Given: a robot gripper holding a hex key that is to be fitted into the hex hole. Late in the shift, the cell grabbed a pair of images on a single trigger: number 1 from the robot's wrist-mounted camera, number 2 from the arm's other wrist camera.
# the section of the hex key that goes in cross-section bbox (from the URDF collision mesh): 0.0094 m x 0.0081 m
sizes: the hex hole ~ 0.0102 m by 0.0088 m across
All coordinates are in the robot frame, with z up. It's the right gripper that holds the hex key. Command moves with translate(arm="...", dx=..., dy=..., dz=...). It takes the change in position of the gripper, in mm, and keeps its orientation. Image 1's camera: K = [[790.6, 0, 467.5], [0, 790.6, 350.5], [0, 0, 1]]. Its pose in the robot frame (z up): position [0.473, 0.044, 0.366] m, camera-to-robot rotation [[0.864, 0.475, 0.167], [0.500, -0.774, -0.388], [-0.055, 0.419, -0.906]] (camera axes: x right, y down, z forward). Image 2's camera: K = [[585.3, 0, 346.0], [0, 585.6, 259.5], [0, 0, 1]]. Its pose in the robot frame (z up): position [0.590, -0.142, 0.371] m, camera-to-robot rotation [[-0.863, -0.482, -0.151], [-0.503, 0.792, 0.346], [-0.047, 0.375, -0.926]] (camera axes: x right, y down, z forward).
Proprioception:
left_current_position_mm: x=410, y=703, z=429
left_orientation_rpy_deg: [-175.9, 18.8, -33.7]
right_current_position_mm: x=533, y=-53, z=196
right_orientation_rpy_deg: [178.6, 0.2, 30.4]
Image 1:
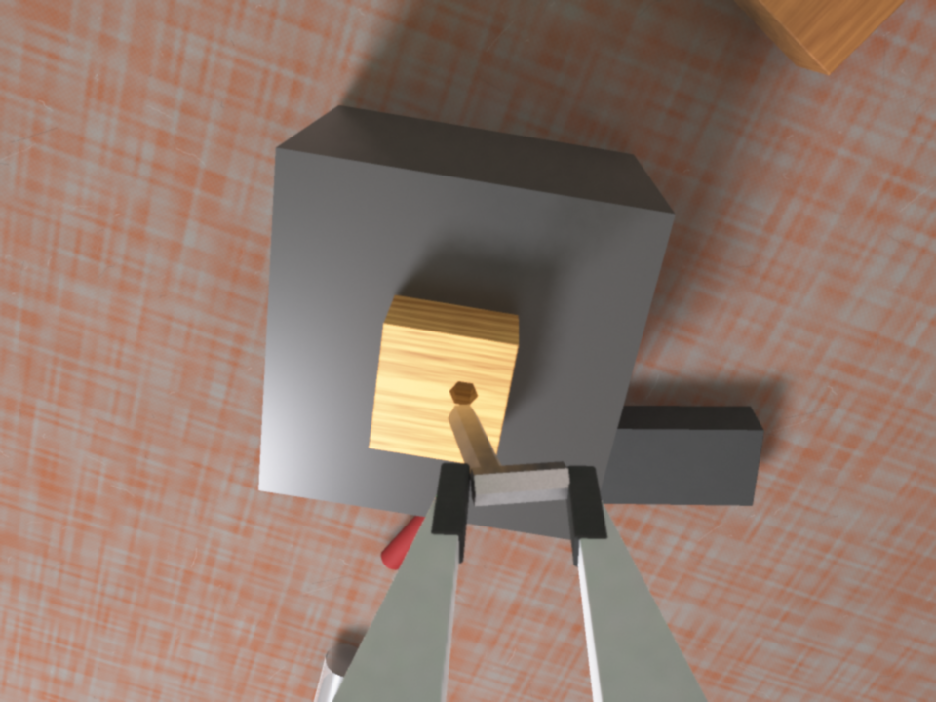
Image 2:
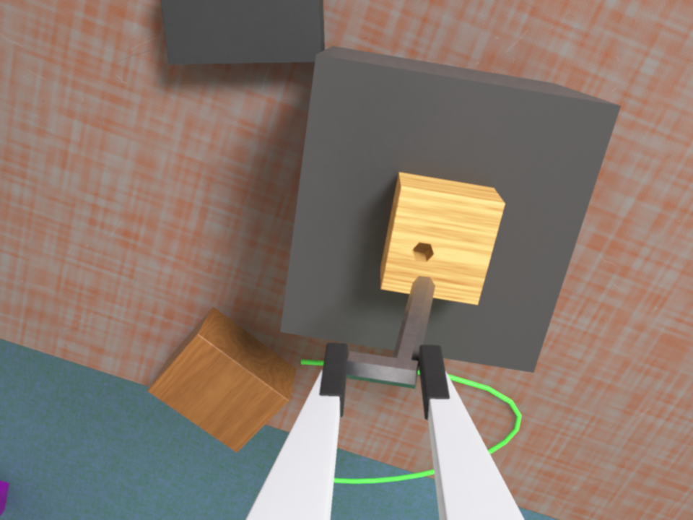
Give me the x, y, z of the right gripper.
x=533, y=-53, z=196
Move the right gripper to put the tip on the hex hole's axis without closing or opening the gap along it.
translate(arm="right", dx=1, dy=-4, dz=0)
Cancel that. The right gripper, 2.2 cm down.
translate(arm="right", dx=0, dy=0, dz=-22)
